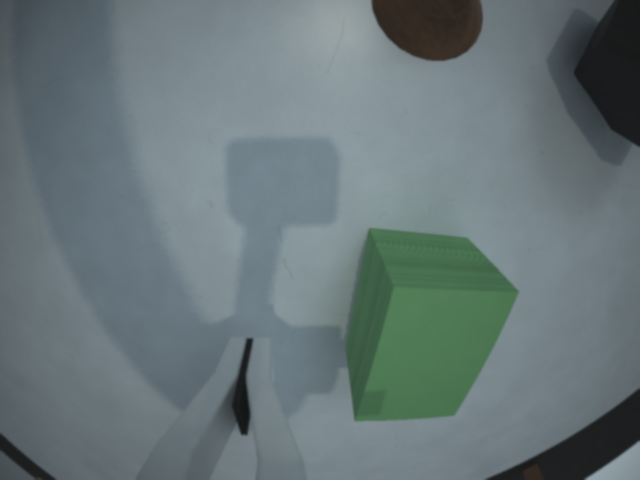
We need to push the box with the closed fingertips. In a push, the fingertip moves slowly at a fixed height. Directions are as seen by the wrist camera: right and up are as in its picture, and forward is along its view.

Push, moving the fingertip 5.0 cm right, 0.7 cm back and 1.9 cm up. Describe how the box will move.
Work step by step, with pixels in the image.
The push goes from (252, 354) to (404, 306).
In the image, it goes mostly right.
The center of mass is at (416, 328). Projected to the push's height, it's at (425, 350).
The push's line passes above the center of mass.
Pushing right, above the center of mass, turns it clockwise.
Answer: It slides, and turns clockwise by about 25° (seen from above).

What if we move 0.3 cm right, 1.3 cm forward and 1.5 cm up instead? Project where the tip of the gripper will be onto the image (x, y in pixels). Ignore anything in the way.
(265, 305)

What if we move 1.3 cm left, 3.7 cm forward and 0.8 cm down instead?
(243, 342)
